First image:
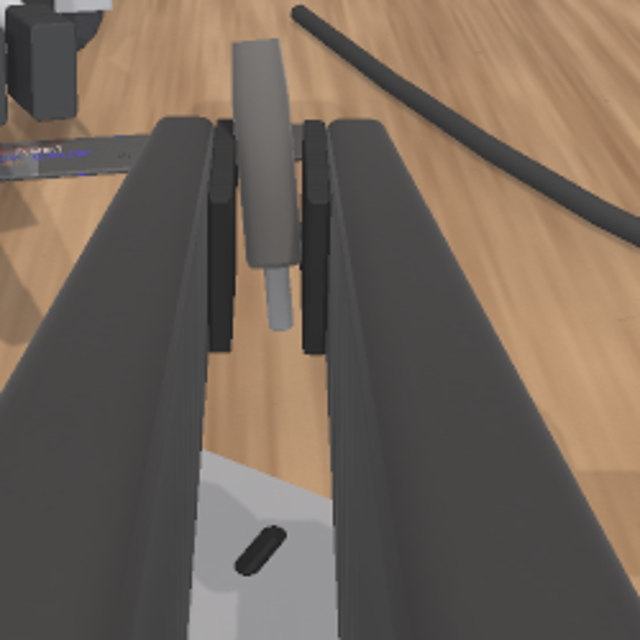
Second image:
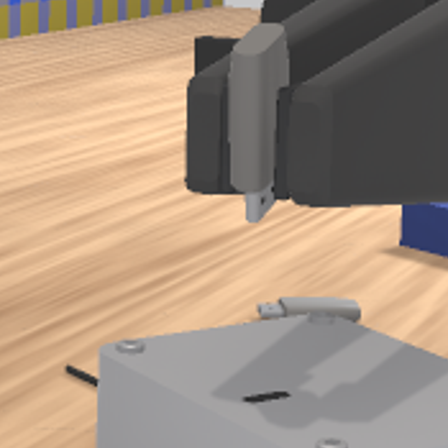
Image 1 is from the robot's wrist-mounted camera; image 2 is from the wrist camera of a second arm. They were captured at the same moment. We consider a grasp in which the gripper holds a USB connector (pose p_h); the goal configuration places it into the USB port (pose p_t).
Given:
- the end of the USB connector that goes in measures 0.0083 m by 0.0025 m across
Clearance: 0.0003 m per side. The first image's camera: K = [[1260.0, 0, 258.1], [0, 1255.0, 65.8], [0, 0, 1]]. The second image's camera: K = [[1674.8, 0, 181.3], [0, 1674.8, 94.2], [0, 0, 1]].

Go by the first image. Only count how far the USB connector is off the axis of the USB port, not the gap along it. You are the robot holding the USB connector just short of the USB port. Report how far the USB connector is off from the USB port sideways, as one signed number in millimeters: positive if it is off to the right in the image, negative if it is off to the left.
+2.3 mm
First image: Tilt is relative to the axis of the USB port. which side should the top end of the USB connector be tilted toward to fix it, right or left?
right
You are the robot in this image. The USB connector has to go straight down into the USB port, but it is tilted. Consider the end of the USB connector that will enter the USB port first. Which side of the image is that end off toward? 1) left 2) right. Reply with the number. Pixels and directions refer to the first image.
2
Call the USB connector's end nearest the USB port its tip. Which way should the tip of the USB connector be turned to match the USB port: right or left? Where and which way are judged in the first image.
Left
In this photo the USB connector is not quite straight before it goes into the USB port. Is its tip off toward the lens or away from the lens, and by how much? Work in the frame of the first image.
Toward the lens, 19.6°
